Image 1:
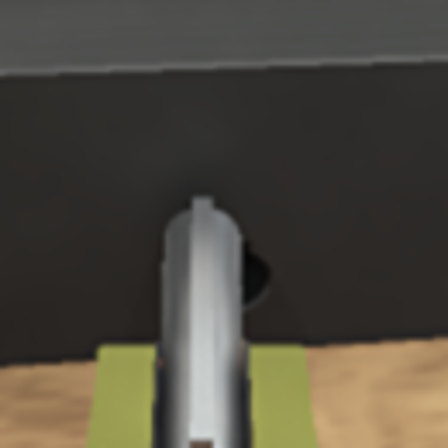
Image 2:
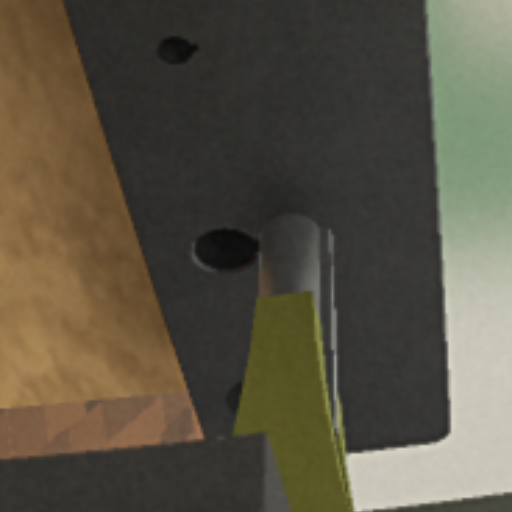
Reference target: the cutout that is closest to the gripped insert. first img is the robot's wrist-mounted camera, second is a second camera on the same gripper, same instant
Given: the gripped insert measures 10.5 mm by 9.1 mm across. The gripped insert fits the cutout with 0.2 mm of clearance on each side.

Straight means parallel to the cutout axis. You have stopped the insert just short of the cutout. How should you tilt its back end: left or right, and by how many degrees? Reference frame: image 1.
Right, 9°

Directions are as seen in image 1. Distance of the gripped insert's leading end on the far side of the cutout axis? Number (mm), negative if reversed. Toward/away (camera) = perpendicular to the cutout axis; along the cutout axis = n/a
-11.7

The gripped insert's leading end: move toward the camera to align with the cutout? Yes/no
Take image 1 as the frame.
No
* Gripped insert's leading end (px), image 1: (202, 236)
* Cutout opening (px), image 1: (233, 282)
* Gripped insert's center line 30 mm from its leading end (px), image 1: (202, 416)
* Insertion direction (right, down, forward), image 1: [-0.16, -0.55, 0.82]
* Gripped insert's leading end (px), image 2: (290, 237)
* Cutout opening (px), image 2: (225, 251)
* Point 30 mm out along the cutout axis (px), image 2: (228, 416)
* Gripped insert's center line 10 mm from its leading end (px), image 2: (290, 283)
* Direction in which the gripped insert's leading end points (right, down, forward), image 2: [0.00, -0.58, 0.82]
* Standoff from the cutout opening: 3.6 mm
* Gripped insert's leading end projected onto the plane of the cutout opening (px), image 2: (289, 219)
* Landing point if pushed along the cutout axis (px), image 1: (197, 219)

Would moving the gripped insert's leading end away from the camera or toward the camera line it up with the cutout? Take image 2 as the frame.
Away

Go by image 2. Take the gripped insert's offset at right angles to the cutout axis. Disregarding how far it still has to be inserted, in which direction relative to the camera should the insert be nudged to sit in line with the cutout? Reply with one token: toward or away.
away

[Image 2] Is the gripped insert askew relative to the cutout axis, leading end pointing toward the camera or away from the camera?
Away

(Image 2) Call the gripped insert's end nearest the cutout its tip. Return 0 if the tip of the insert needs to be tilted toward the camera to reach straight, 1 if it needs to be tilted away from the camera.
0
